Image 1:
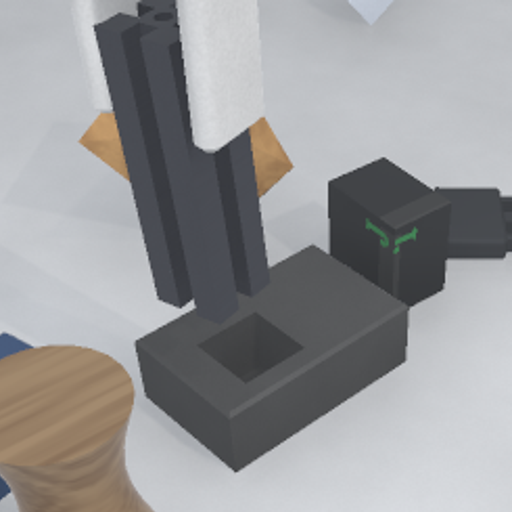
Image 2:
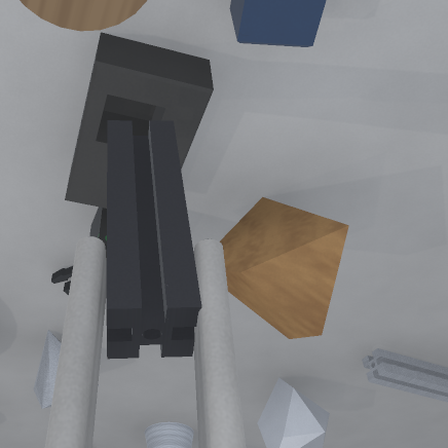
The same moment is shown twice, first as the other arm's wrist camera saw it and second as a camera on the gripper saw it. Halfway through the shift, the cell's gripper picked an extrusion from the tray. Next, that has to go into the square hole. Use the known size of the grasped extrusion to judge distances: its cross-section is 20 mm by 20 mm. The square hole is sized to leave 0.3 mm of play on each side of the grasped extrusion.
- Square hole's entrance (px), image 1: (250, 346)
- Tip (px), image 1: (214, 291)
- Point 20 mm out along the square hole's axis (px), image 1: (245, 286)
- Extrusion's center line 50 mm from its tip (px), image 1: (178, 97)
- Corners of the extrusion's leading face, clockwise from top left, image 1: (158, 299), (209, 259), (270, 282), (220, 325)
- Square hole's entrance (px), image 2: (129, 124)
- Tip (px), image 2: (139, 146)
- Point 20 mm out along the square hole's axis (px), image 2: (127, 161)
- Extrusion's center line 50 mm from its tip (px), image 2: (148, 273)
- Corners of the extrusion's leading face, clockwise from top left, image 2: (107, 120), (173, 120), (168, 170), (107, 170)
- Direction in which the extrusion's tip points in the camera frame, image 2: [-0.06, -0.67, 0.74]
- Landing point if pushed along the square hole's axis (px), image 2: (141, 108)
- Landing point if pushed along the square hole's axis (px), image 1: (222, 355)

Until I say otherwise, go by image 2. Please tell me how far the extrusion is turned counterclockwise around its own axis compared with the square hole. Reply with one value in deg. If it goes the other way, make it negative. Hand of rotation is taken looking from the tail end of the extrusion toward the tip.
12

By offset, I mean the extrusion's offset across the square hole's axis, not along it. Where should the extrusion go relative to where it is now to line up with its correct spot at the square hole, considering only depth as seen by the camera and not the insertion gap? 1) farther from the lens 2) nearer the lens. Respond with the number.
1

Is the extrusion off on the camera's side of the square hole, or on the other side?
the camera's side

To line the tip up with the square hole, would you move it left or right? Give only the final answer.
Left
